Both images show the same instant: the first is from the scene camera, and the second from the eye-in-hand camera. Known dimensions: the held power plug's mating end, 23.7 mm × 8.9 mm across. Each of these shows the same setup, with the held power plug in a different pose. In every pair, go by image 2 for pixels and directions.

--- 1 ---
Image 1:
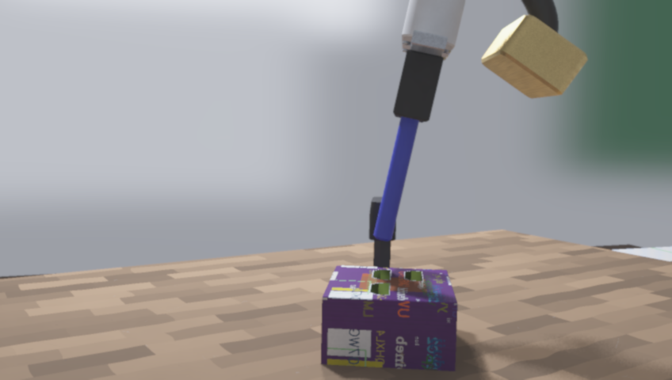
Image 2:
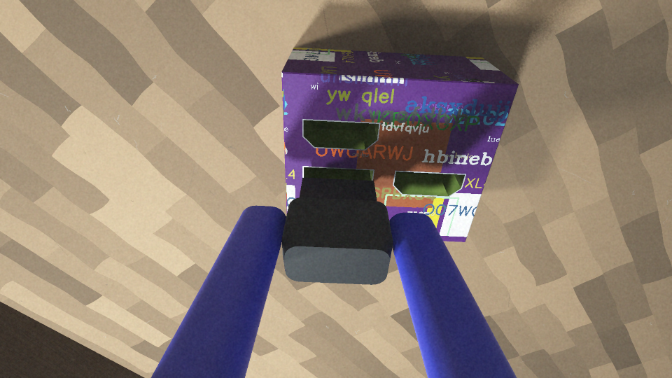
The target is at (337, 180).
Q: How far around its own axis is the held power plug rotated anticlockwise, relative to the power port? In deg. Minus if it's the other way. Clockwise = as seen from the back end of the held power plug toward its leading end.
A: 0

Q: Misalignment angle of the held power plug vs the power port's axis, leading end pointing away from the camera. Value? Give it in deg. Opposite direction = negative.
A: 0

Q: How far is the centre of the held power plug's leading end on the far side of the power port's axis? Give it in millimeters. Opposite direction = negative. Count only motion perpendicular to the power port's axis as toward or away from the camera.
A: 0
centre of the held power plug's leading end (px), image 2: (337, 189)
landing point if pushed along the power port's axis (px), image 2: (337, 180)
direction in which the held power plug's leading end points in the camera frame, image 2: [0.01, -0.56, 0.83]

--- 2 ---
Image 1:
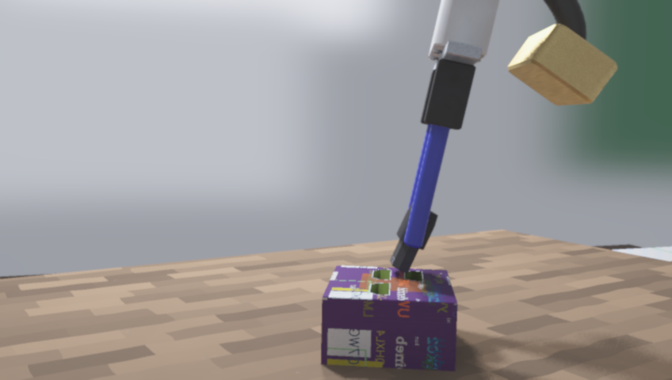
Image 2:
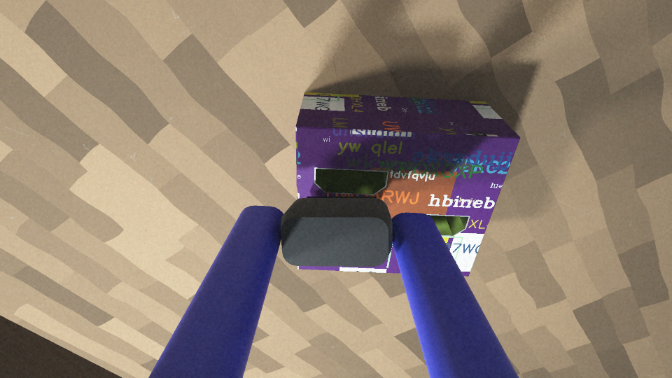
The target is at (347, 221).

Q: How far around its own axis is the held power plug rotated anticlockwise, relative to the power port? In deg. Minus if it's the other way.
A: 5

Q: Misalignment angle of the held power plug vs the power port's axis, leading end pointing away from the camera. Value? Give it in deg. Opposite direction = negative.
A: 24

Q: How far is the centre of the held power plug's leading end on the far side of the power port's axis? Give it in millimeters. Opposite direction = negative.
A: -9
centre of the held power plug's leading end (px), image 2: (341, 208)
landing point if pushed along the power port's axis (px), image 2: (341, 201)
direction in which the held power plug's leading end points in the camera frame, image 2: [0.07, -0.18, 0.98]

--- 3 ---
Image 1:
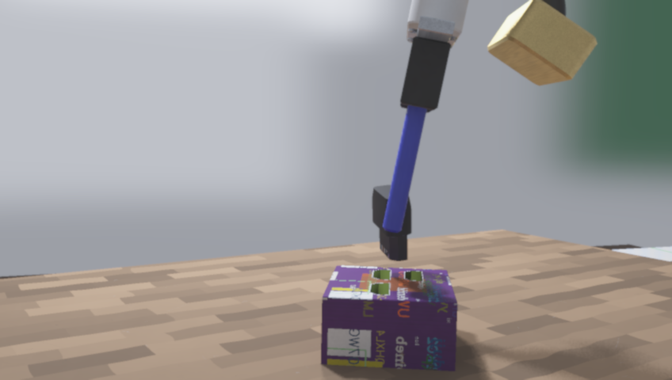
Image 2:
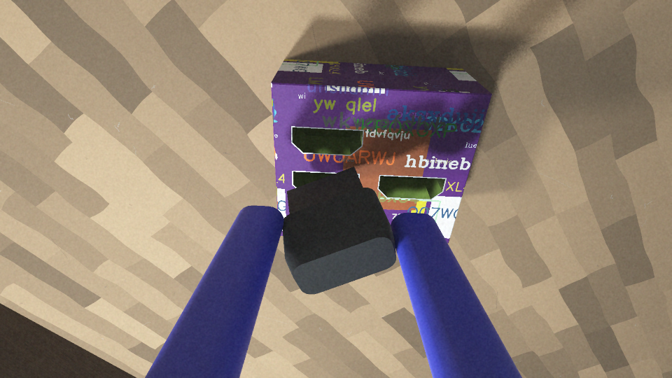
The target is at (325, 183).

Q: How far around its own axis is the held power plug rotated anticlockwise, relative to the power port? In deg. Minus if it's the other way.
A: 20

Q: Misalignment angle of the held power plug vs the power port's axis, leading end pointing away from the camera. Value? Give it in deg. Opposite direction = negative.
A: -3

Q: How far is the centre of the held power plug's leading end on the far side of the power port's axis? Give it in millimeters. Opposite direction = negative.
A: -5
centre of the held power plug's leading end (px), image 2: (324, 188)
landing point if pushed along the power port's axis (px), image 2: (325, 171)
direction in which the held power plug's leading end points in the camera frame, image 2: [-0.18, -0.58, 0.80]

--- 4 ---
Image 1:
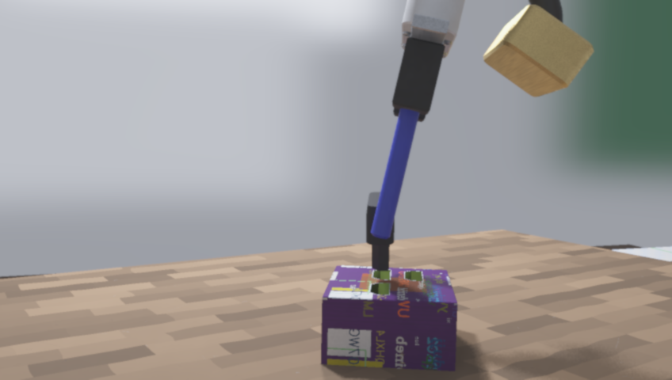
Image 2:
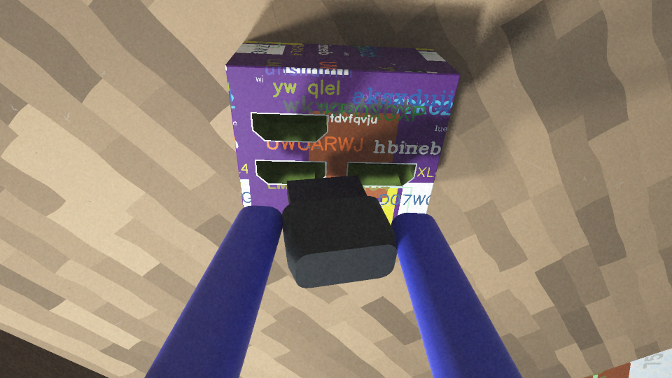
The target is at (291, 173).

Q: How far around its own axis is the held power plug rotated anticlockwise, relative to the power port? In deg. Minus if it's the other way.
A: 0

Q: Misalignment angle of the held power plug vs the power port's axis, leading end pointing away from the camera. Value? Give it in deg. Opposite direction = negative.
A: -1
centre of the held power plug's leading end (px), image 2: (322, 188)
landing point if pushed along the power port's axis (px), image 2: (322, 174)
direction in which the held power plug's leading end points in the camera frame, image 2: [-0.21, -0.58, 0.79]

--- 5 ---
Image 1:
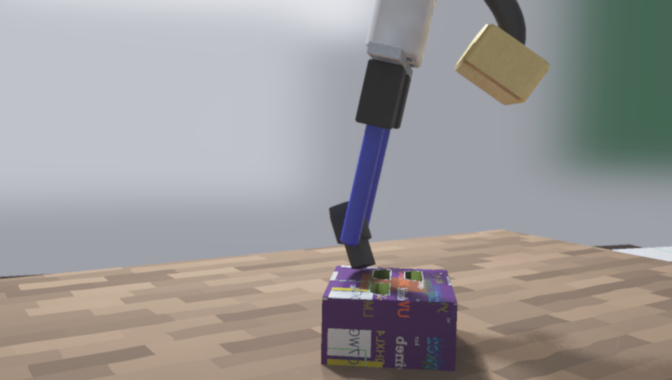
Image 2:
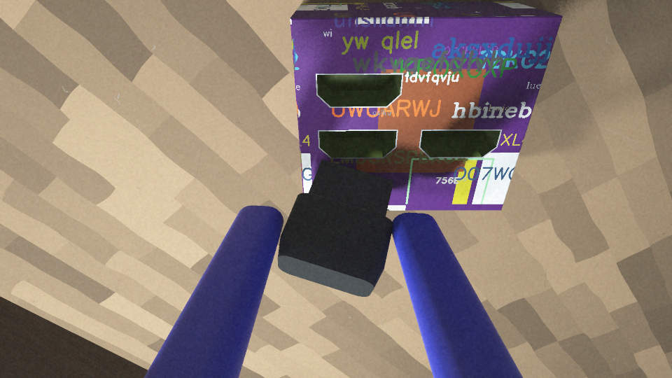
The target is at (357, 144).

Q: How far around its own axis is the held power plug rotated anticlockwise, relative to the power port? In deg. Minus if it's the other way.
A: -10

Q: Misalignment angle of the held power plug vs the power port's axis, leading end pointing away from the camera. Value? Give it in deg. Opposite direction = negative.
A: -19

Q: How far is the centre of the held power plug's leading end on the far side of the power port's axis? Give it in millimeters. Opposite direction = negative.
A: 10
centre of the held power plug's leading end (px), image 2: (355, 177)
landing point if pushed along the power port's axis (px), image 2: (355, 172)
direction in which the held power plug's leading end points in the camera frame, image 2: [0.27, -0.78, 0.56]

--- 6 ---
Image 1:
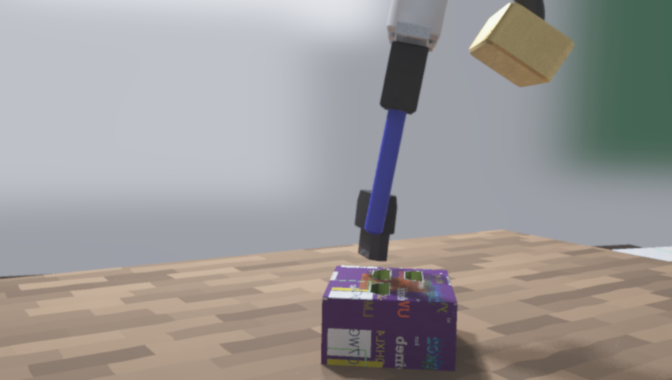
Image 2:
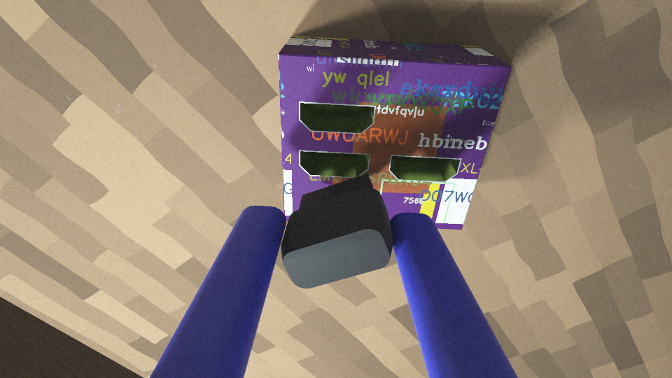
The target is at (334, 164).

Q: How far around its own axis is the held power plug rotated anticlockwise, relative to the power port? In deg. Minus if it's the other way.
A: 24

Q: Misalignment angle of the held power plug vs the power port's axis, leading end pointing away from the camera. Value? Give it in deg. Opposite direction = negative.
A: 5

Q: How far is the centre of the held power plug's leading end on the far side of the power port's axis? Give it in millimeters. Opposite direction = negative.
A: 6
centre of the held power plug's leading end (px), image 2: (339, 194)
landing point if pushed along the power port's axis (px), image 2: (339, 179)
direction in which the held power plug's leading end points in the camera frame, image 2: [0.03, -0.46, 0.89]
